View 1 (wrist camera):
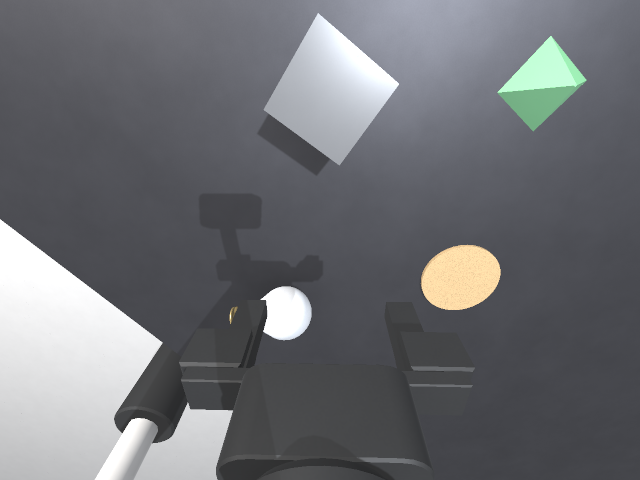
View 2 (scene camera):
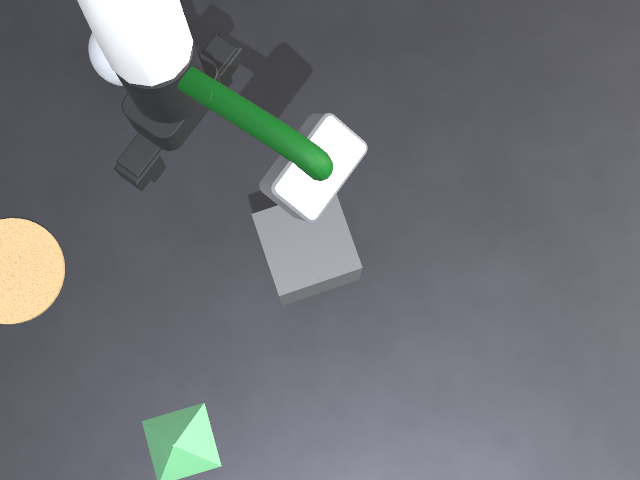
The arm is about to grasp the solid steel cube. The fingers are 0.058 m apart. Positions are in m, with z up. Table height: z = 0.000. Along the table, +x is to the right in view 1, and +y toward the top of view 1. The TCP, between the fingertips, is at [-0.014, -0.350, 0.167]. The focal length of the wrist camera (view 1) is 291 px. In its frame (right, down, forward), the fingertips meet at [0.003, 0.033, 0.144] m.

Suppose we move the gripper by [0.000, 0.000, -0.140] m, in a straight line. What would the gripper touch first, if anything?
Nothing
